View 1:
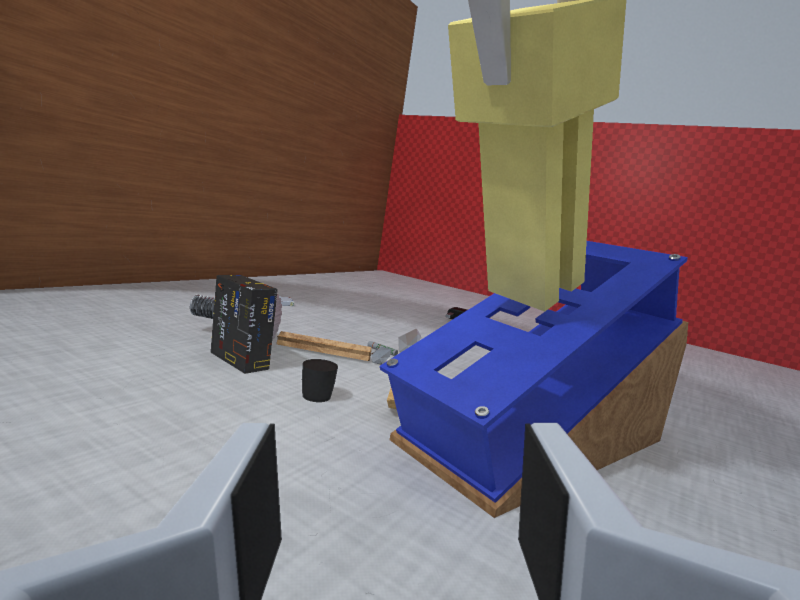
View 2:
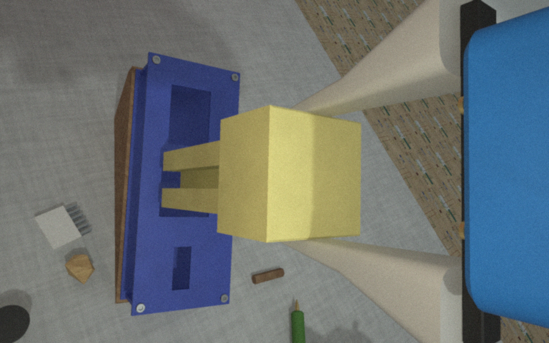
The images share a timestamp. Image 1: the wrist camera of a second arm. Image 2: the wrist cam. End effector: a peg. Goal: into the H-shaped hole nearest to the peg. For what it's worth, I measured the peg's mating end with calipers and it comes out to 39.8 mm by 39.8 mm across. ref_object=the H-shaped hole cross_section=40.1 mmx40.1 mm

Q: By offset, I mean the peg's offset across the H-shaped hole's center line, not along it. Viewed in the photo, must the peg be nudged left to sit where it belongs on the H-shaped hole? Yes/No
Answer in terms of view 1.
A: Yes
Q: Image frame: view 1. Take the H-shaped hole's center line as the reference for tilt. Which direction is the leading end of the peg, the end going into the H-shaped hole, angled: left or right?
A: left
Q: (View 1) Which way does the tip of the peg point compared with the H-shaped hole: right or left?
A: Left
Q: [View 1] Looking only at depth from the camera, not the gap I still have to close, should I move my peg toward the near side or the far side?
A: Toward the near side.
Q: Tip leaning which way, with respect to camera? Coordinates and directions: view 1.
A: Away from the camera.
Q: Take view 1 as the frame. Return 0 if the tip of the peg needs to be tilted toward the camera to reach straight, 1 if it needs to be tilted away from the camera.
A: 0
